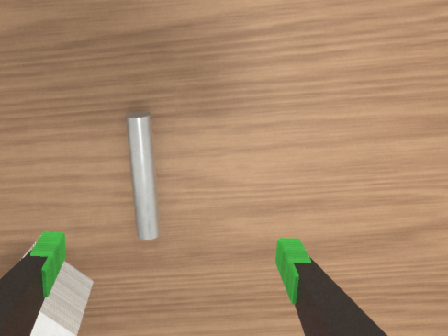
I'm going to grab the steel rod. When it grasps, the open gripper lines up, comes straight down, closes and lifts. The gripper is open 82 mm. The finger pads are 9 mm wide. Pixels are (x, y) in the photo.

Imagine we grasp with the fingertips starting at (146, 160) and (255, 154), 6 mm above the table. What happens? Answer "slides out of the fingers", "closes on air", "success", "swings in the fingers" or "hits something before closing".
hits something before closing
